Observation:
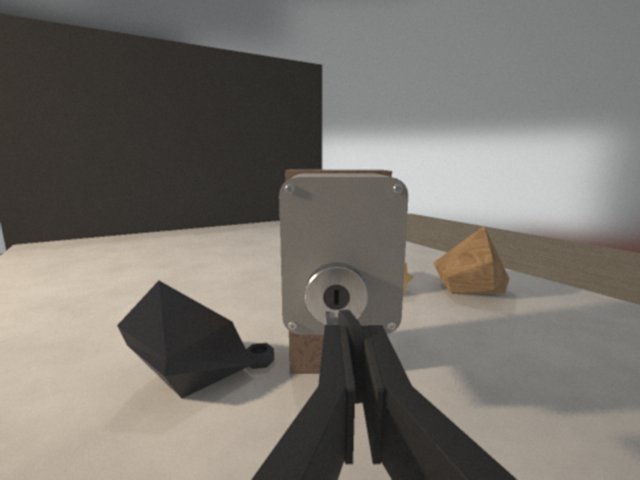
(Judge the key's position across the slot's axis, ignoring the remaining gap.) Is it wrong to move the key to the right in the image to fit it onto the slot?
No
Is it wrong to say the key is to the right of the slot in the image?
Yes
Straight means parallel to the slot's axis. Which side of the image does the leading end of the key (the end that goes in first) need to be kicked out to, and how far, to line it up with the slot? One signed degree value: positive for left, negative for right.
-9°
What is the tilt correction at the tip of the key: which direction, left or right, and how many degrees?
Right, 9°
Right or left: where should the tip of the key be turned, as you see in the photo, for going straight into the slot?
right
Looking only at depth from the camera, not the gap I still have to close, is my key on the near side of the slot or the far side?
It's on the far side.
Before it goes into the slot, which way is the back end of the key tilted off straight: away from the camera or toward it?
The back end is tilted 6° toward the camera.
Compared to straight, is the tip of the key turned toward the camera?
No
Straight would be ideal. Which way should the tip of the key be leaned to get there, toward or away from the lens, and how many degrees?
Toward the lens, 6°
